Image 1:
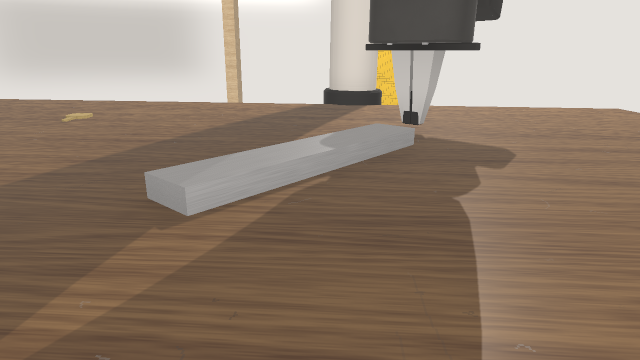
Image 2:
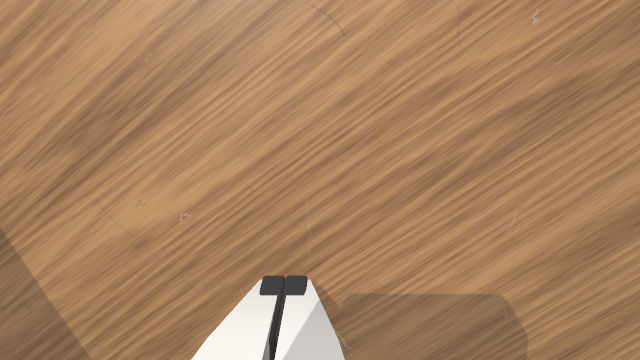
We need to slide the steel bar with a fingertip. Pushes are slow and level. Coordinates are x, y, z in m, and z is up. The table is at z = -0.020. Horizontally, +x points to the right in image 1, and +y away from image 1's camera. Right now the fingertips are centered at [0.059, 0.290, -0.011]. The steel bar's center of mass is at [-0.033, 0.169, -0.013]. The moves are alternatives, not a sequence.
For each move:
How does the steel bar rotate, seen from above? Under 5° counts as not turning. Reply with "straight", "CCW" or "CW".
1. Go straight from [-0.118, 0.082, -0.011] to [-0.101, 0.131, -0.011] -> CW
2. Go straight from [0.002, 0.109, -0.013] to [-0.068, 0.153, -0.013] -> CW
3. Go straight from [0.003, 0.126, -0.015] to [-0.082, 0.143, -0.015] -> CW
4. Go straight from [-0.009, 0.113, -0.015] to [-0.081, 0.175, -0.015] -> CW
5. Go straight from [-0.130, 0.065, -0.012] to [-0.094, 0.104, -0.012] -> straight
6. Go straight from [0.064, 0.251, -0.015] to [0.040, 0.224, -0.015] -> straight
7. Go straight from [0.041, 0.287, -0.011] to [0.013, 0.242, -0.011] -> straight
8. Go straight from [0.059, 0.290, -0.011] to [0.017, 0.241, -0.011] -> straight
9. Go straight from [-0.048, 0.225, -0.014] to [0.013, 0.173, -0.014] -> CW
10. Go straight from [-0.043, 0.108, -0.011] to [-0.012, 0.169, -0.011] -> straight
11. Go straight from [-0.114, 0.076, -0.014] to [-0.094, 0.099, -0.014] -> straight
